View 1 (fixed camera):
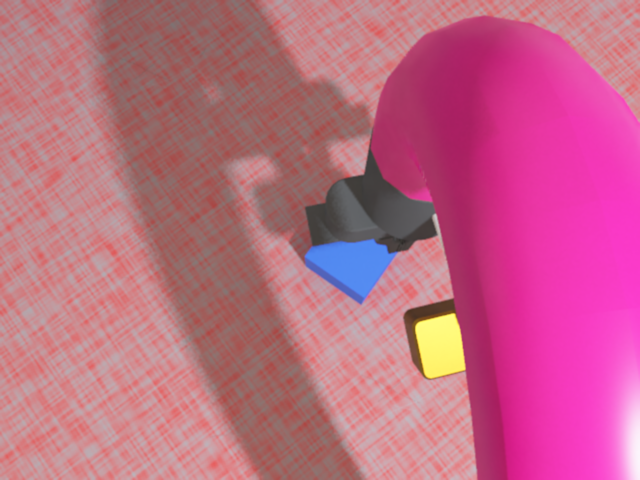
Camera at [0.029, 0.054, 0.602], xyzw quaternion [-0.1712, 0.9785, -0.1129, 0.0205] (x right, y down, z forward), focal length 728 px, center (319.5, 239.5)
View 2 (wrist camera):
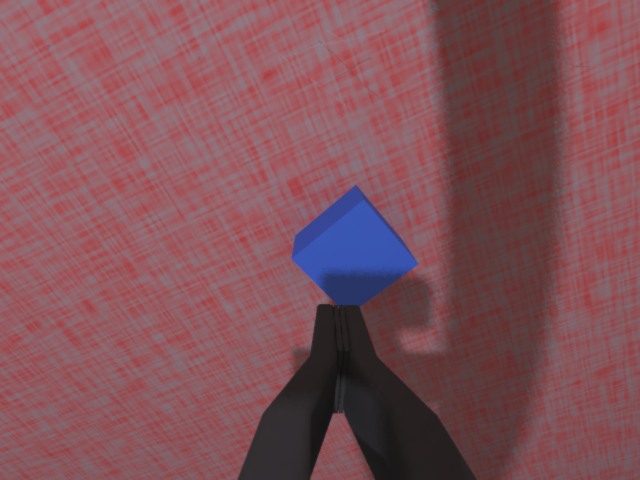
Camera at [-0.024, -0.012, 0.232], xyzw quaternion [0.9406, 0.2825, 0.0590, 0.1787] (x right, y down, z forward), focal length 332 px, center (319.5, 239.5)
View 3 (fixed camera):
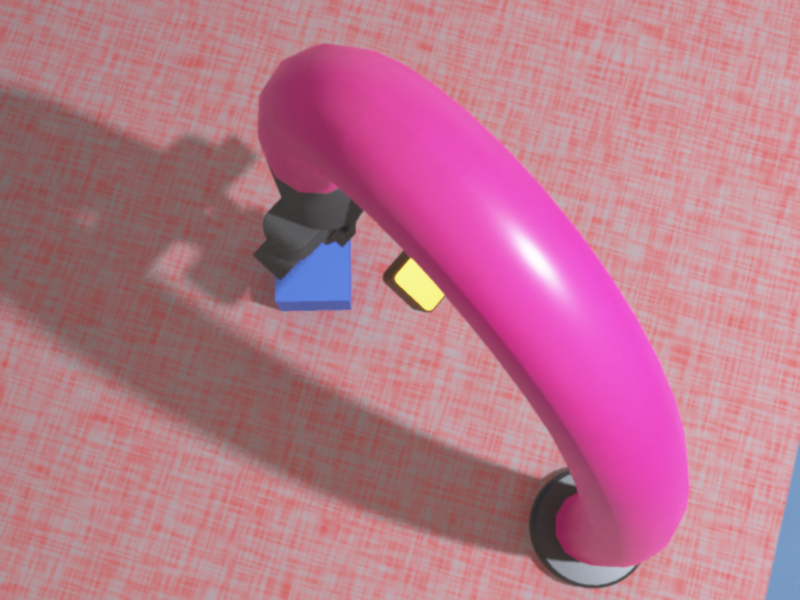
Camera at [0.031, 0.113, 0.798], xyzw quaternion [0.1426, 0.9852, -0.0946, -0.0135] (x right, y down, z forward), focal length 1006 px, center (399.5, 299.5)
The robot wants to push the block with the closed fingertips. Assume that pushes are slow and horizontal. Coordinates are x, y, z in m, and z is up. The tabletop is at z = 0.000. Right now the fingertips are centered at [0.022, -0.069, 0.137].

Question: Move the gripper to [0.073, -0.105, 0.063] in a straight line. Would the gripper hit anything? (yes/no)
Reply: no
